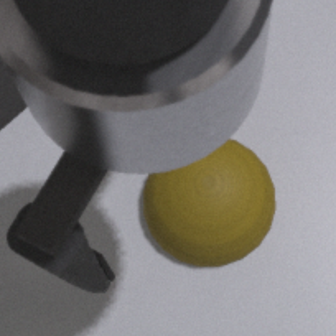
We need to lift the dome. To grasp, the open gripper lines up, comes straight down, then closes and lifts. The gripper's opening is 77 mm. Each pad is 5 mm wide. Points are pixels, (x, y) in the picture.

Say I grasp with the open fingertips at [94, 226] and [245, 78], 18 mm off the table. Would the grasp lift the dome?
No.
